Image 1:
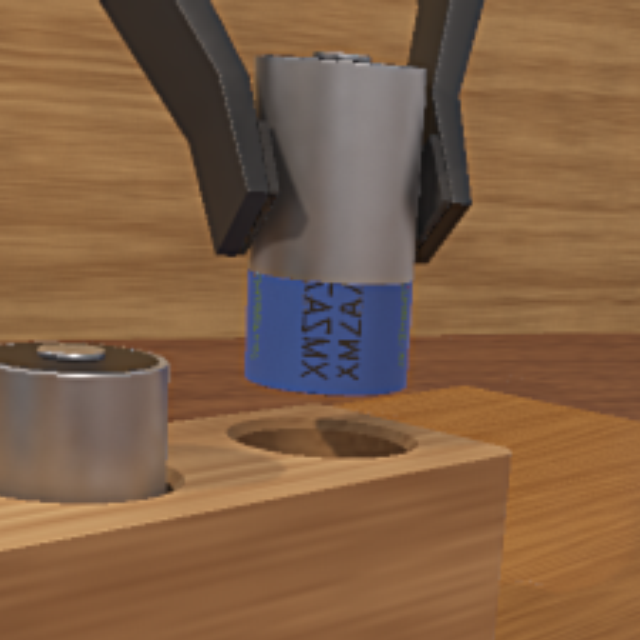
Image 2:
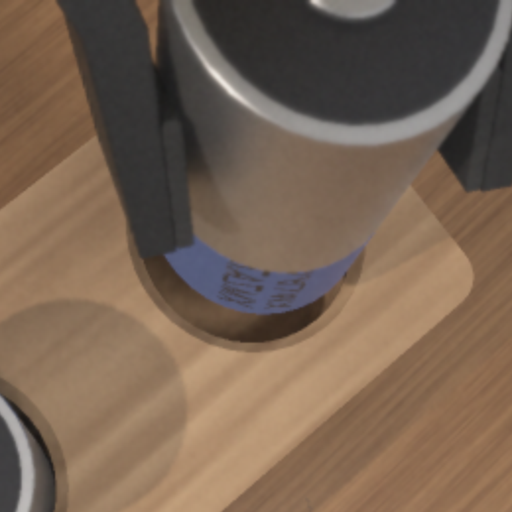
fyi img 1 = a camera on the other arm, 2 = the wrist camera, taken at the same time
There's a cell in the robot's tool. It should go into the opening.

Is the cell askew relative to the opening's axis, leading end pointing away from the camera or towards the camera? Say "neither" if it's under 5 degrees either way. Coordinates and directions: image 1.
neither
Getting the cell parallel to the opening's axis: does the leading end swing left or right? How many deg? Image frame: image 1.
0 degrees
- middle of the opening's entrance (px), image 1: (322, 437)
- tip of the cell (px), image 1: (325, 381)
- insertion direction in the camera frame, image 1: [-0.08, 0.94, 0.34]
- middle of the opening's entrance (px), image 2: (248, 231)
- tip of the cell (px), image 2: (258, 206)
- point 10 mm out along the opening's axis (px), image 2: (256, 209)
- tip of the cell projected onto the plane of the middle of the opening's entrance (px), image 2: (249, 231)
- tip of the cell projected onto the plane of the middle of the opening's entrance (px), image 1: (322, 437)
